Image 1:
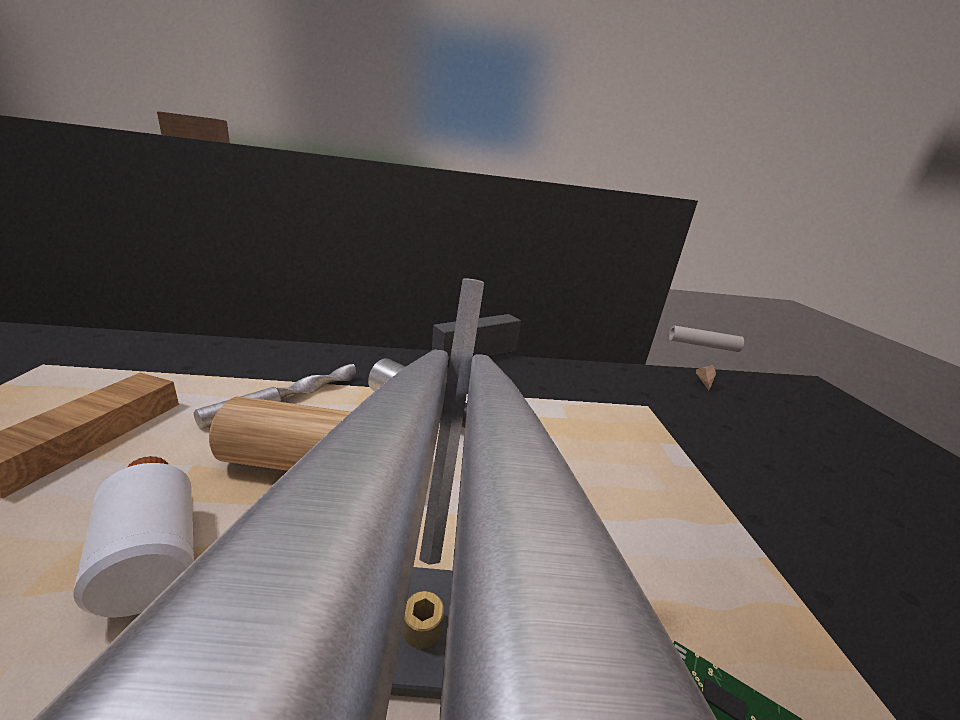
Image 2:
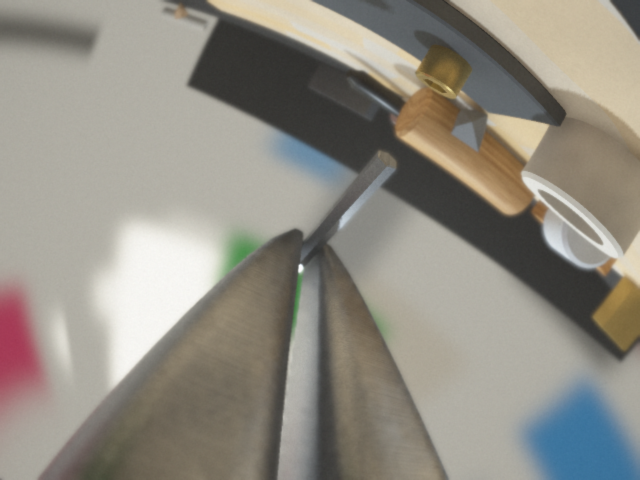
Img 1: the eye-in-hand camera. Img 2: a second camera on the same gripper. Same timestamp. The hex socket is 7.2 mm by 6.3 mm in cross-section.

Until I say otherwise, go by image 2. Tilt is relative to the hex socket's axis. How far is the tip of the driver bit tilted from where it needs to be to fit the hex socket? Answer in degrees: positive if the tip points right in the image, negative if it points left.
+9°
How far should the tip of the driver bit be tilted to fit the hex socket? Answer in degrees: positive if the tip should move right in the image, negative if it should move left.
-9°
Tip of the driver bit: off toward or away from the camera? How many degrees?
Toward, 22°
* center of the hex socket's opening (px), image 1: (423, 609)
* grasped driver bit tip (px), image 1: (430, 559)
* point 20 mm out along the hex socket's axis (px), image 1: (427, 564)
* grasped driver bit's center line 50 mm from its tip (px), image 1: (457, 382)
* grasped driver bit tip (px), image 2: (388, 158)
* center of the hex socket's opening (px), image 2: (435, 86)
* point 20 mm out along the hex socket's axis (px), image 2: (396, 149)
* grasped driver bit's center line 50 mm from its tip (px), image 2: (303, 254)
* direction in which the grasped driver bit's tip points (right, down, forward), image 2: [0.47, -0.52, -0.71]
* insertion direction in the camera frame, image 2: [0.48, -0.78, -0.40]
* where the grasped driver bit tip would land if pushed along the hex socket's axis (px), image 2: (433, 84)
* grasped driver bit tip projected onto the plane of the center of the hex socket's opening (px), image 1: (425, 611)
